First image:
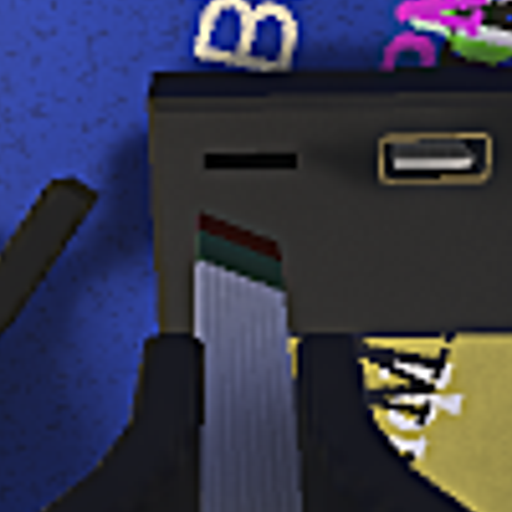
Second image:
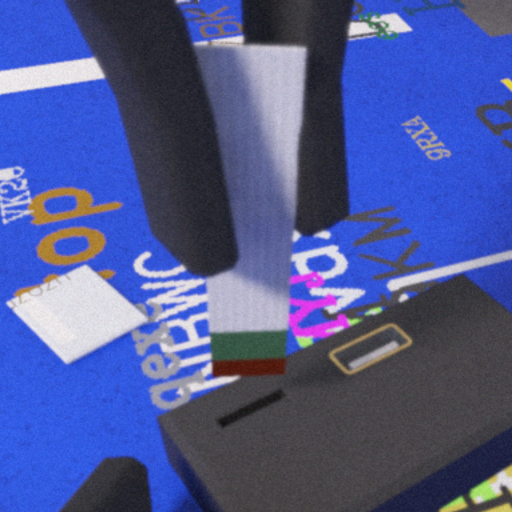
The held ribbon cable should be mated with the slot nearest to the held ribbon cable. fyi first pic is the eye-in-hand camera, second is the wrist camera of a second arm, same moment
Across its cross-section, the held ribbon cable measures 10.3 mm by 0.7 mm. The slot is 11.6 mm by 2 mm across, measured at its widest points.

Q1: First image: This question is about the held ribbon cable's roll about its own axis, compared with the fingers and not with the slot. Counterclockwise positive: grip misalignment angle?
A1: -27°
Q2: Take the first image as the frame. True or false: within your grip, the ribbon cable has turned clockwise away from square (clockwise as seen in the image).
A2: True
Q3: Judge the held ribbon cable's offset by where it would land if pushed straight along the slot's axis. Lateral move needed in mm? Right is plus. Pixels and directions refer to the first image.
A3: 1.8 mm
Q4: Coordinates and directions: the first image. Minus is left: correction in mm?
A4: 1.8 mm
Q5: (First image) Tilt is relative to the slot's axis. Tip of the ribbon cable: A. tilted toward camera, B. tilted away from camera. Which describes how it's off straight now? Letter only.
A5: A
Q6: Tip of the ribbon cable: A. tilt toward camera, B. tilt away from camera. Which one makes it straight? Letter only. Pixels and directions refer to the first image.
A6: B
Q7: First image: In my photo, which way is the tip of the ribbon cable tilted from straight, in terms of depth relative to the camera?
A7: Toward the camera
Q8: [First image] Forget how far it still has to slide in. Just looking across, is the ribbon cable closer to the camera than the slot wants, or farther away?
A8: farther away
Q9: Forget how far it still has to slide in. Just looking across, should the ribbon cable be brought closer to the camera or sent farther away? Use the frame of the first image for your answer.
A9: closer
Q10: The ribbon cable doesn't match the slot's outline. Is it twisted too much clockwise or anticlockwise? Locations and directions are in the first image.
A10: clockwise
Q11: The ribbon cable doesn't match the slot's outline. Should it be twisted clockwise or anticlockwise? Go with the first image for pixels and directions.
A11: anticlockwise
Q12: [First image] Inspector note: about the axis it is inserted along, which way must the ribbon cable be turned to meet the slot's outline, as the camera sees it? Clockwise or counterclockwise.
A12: counterclockwise
